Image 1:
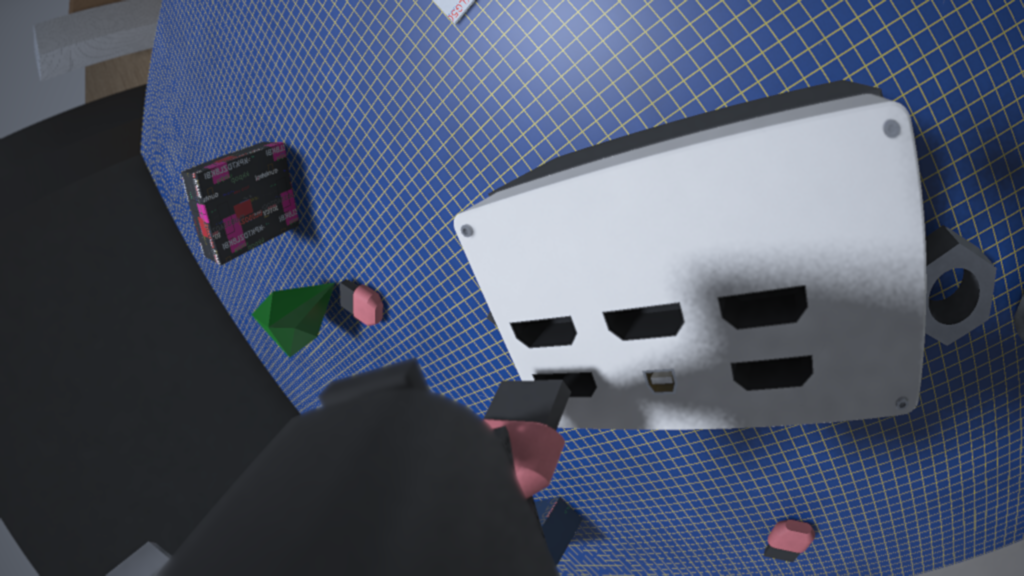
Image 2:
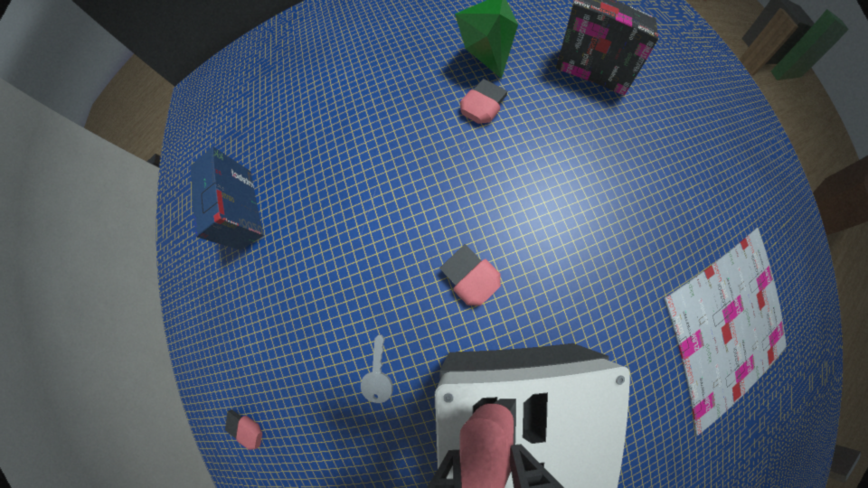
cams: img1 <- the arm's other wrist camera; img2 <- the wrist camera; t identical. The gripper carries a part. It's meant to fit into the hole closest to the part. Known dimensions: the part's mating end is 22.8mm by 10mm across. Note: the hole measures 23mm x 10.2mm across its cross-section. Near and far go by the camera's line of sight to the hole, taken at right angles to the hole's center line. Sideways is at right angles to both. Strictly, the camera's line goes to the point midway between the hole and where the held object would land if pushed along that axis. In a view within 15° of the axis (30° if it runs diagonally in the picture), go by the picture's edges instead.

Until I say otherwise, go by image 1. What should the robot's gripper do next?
Tilt the part's rear end 12 degrees left and 12 degrees towards the camera, pivoting on its tip. Shift the part 6.3 mm right and 2.3 mm away from the camera. Then push it straight in.

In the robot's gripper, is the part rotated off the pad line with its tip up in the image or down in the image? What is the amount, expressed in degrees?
up, 22 degrees
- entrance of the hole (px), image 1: (565, 385)
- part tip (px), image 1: (538, 389)
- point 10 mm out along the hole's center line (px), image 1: (552, 404)
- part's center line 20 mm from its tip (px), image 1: (514, 444)
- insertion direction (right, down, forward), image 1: [0.49, -0.45, 0.75]
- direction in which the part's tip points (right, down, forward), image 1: [0.37, -0.68, 0.63]
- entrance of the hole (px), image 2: (485, 423)
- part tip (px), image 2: (502, 426)
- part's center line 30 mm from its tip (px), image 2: (481, 463)
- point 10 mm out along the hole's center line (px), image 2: (486, 432)
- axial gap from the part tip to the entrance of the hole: 10.2 mm
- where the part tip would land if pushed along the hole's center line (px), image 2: (500, 416)
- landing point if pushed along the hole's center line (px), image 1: (552, 370)
